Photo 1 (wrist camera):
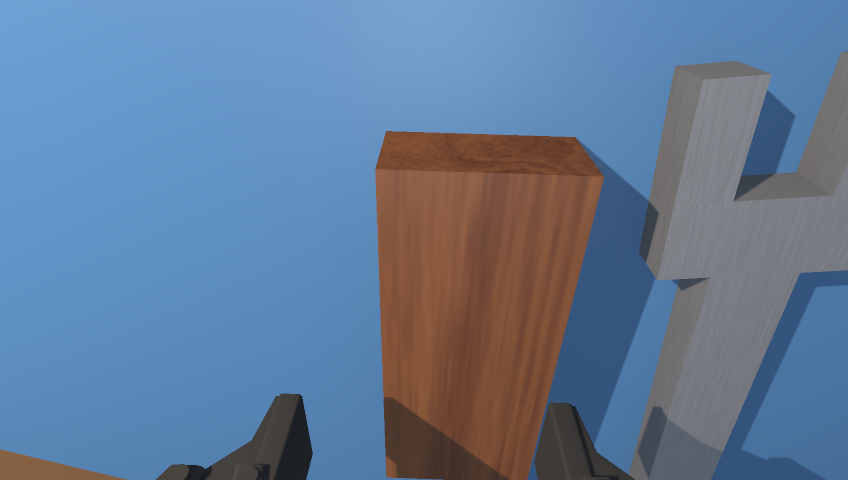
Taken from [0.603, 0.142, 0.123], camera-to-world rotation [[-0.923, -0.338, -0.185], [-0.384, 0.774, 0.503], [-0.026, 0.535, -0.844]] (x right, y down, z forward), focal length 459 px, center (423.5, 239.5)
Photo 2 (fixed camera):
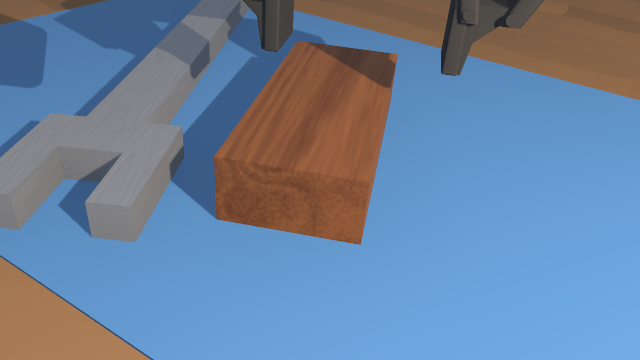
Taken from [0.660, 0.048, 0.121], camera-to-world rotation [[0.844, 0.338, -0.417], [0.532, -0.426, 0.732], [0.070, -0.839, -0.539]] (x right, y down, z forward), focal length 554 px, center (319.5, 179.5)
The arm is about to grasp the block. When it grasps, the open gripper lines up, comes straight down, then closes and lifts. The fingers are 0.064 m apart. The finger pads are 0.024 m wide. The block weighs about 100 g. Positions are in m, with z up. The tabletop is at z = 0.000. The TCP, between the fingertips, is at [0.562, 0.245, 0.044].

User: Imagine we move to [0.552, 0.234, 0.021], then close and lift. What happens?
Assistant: It's held firmly, and lifts cleanly.
